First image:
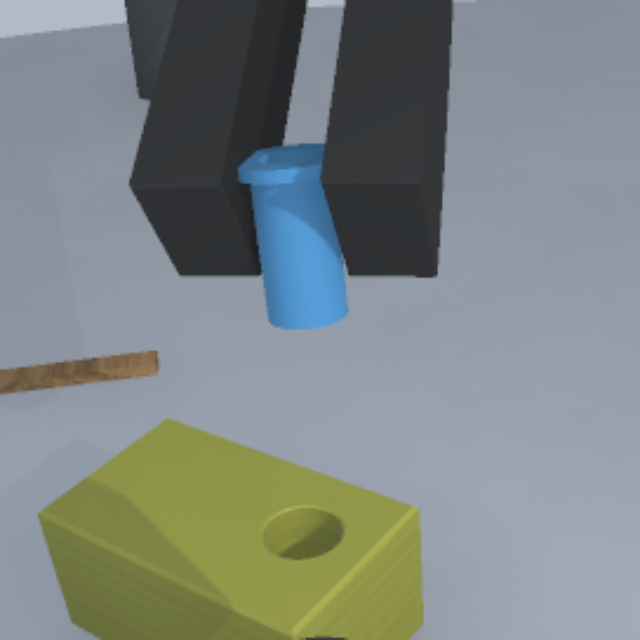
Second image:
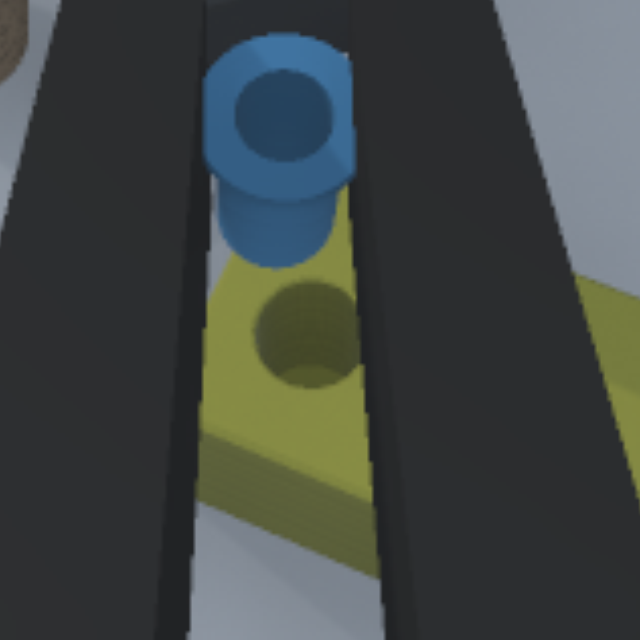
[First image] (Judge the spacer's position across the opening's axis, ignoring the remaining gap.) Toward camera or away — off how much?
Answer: 2.3 mm away from the camera.
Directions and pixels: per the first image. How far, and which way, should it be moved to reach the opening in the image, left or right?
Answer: 4.8 mm left
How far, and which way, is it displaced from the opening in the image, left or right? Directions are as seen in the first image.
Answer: 4.8 mm right
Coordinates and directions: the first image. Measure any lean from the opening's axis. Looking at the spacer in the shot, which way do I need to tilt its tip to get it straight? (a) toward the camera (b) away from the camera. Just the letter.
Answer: b
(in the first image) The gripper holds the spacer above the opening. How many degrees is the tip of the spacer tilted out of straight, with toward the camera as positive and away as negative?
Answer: +7°
